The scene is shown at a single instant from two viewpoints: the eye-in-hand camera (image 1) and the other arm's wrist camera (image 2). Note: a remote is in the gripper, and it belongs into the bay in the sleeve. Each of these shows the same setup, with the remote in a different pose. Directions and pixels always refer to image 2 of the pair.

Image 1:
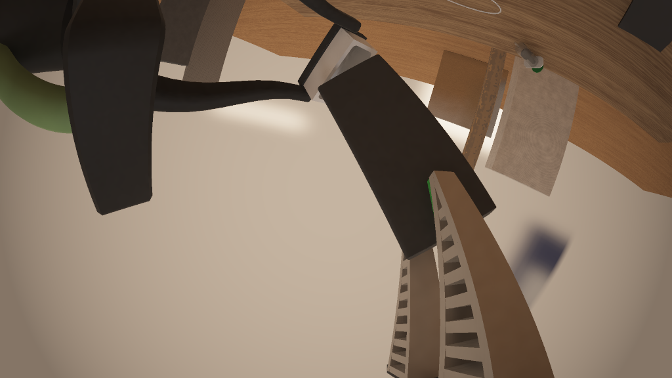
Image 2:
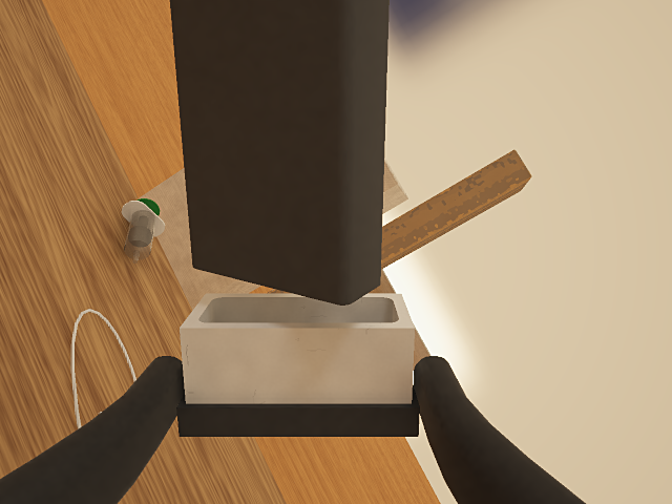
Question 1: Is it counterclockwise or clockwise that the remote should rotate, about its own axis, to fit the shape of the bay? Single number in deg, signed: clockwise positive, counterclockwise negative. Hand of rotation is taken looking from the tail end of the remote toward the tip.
-33

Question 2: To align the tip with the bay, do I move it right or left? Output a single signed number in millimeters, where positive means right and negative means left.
3.8
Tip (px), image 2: (282, 275)
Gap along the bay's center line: 8.4 mm

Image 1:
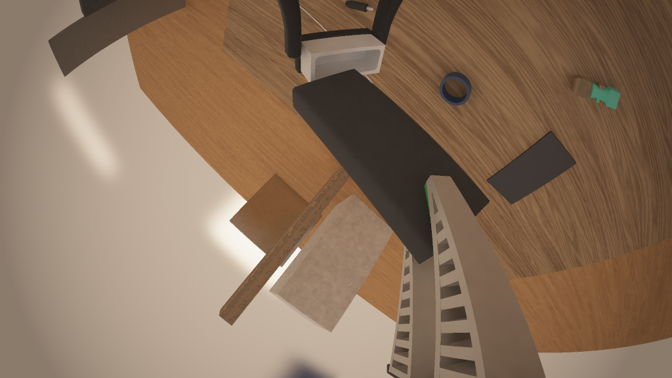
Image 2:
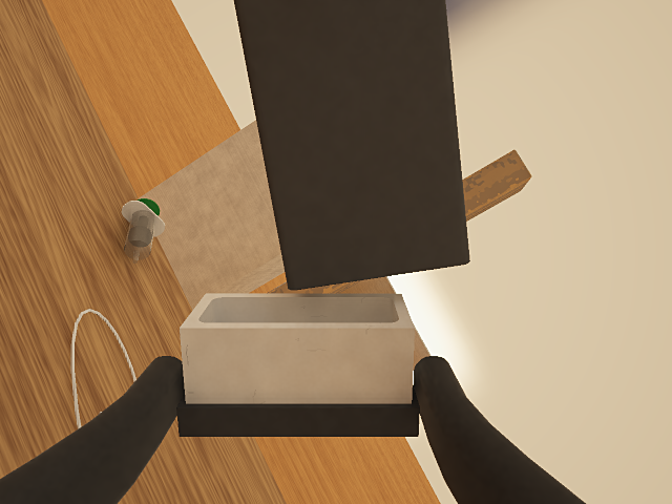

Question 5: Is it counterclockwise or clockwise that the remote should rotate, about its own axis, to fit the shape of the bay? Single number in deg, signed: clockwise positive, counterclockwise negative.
0

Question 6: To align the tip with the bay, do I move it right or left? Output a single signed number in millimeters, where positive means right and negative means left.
-17.3
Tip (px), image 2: (376, 268)
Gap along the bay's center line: 6.6 mm

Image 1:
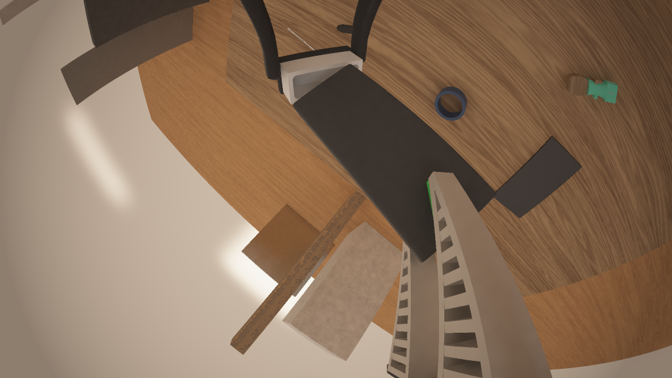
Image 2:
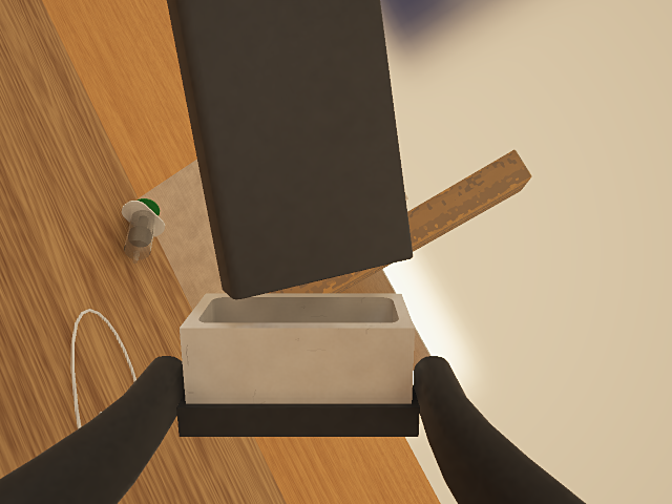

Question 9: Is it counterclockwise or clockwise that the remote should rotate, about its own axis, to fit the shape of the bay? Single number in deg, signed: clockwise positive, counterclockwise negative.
23

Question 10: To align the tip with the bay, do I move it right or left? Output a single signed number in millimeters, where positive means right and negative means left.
-4.3
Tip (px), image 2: (319, 273)
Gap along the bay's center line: 7.7 mm

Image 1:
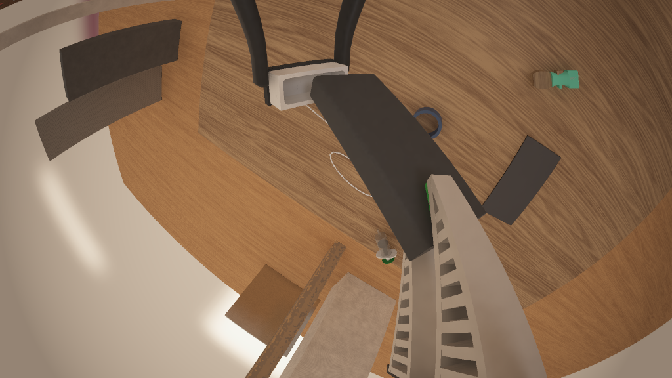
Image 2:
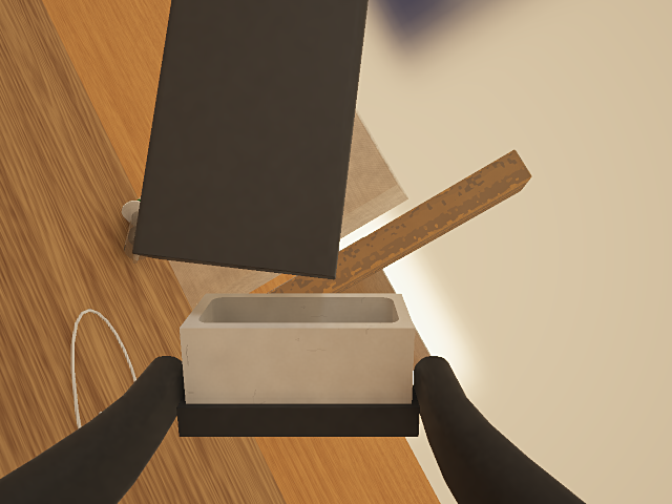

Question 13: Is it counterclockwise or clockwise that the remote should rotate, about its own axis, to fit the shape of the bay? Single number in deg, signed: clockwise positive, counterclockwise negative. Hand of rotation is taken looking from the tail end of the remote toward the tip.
-2

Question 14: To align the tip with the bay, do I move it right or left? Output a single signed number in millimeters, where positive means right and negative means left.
13.1
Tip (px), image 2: (238, 267)
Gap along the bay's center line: 10.1 mm

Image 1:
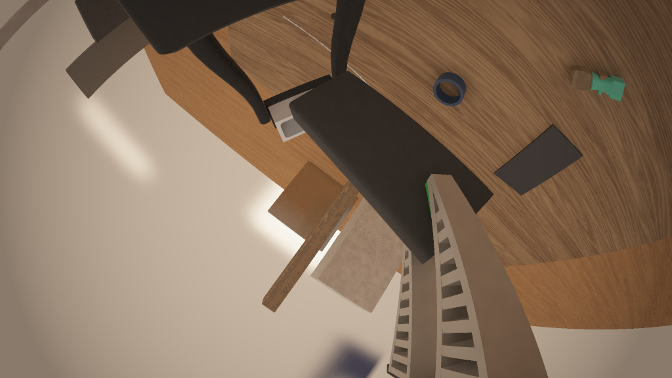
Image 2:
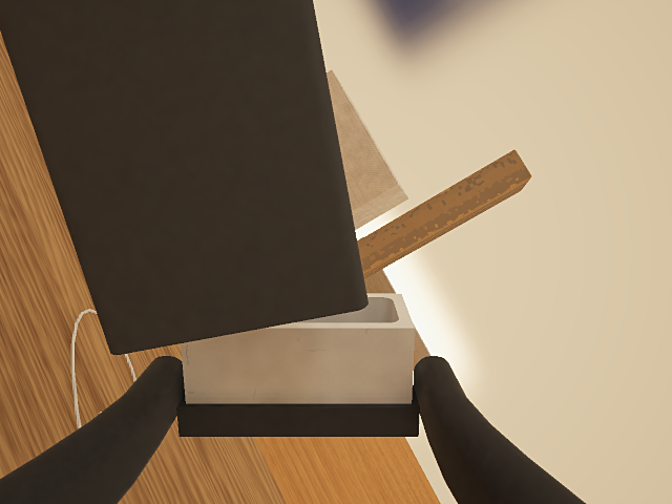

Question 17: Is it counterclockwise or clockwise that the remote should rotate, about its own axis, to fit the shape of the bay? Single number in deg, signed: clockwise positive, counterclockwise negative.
1

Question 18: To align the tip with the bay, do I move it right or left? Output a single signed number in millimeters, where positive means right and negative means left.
10.7
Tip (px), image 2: (244, 314)
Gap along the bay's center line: 8.8 mm

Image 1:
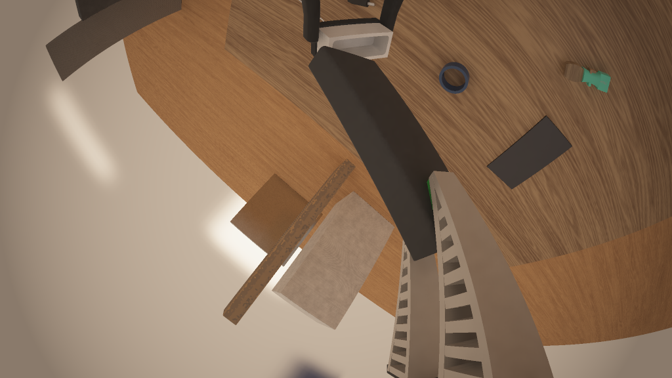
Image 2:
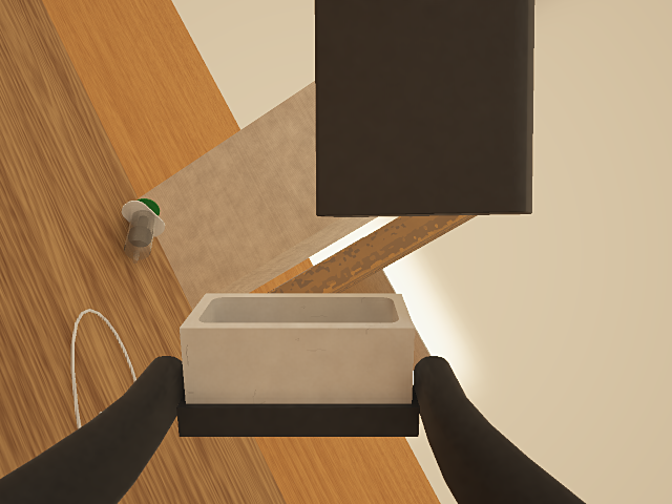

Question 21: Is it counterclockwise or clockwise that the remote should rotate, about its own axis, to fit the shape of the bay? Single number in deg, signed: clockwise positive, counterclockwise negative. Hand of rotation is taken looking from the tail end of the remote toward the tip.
-27

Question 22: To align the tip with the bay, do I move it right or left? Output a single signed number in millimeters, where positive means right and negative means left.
-25.0
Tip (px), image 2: (419, 215)
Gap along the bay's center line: 21.9 mm
